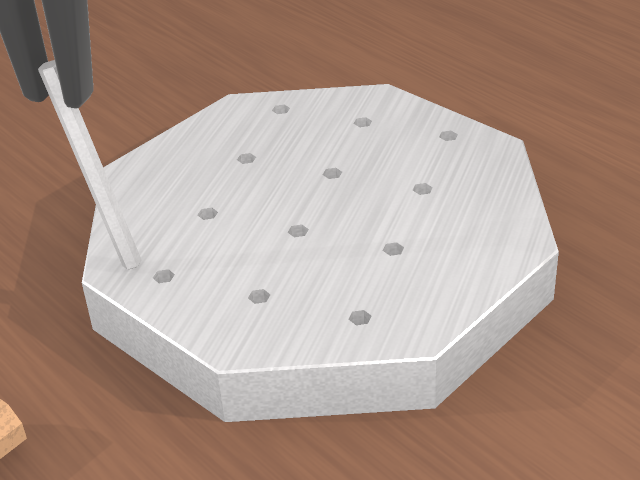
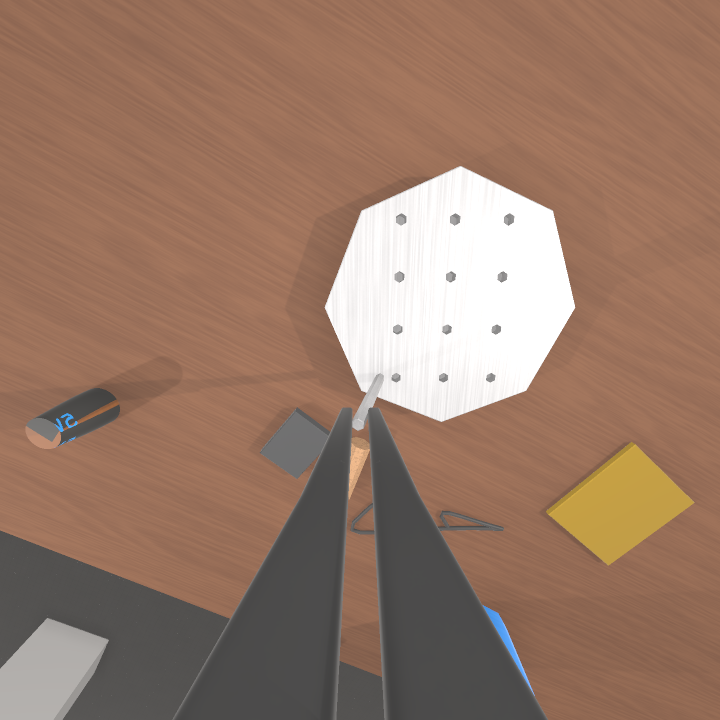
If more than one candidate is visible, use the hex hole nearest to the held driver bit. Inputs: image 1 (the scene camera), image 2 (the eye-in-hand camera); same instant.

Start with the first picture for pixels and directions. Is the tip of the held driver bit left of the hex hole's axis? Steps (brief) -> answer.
Tip at [132, 264], hex hole at [163, 276]
Gap along the axis ≈ 1.5 mm
Pushed straight in, it lands at [133, 268]
Its miss has a component of 28.3 px left
Scale that way ≈ 3.46 px/mm
Offset = 28.3 / 3.46 = 8.2 mm
=> yes
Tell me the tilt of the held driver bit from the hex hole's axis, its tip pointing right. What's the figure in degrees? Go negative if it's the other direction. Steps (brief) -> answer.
Tip at [132, 264]
50 mm back along its center line: [70, 118]
If it were straight, that would be at [104, 120]
The difference has a component of 32.7 px left
At about 3.8 px/mm, that's 32.7 / 3.8 = 8.6 mm
Its tail end leans asin(8.6 / 50) = 10° that way, so its tip points right
=> +10
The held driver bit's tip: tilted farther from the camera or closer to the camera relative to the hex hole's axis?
closer
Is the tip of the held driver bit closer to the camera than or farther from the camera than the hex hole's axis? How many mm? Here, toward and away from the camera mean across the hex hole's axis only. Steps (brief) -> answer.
The first picture: tip at [132, 264], hex hole at [163, 276]
The second picture: tip at [380, 377], hex hole at [396, 377]
Let g be the gap along the axis, d the offset away from the first picture's camera, and s the offset to the right in the first picture
s ≈ -8.2 mm
In the first picture it looks 5.1 mm out along the axis: 0.77 g + 0.64 d + 0.01 s = 5.1
In the second picture it looks -3.6 mm out along the axis: 0.33 g - 0.92 d - 0.21 s = -3.6
Solving: g = 1.5 mm, d = 6.3 mm
=> farther, 6.3 mm
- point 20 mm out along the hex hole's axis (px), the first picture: [154, 222]
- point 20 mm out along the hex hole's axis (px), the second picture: [400, 388]
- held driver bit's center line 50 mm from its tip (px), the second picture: [365, 409]
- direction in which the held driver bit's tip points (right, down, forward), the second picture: [0.21, -0.25, 0.95]
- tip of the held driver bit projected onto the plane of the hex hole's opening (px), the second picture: [380, 376]
